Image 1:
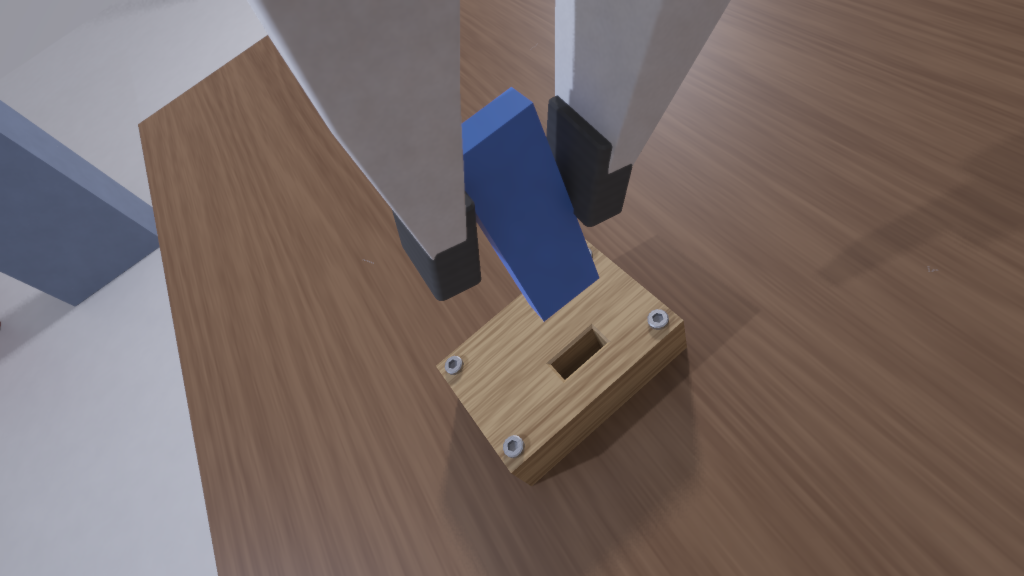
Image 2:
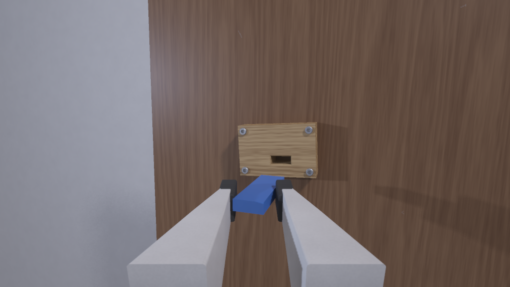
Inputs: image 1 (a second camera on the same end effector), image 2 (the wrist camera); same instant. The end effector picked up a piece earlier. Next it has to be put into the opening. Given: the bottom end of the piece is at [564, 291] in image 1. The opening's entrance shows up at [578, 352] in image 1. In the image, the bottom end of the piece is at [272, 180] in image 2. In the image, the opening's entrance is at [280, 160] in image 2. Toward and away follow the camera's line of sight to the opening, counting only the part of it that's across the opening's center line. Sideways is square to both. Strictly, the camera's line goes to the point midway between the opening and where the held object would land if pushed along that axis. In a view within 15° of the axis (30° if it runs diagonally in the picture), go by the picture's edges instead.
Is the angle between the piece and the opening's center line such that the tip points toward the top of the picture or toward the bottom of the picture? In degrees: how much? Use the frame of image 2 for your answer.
1° down
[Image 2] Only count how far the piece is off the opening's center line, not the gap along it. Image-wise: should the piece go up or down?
Up
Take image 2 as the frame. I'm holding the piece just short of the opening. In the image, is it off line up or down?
down
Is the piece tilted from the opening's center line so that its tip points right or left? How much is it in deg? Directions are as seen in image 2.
0°
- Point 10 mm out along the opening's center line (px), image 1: [571, 340]
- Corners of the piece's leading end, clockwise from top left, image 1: [529, 304], [583, 262], [599, 278], [544, 321]
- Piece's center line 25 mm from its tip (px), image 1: [535, 233]
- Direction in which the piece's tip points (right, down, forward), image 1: [0.33, 0.51, 0.79]
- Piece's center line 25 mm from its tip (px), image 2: [263, 190]
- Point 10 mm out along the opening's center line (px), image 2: [278, 162]
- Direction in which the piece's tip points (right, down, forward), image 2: [0.30, -0.11, 0.95]
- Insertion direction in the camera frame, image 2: [0.30, -0.12, 0.95]
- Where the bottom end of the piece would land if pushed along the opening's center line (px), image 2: [284, 167]
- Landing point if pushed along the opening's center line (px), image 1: [597, 359]
